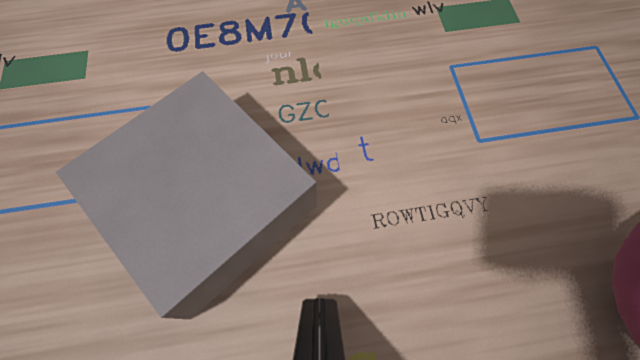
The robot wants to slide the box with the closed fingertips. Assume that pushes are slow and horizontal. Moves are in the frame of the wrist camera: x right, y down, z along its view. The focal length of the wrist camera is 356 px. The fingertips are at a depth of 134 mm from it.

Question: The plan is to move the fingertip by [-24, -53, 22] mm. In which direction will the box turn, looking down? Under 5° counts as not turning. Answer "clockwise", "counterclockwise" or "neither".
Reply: counterclockwise
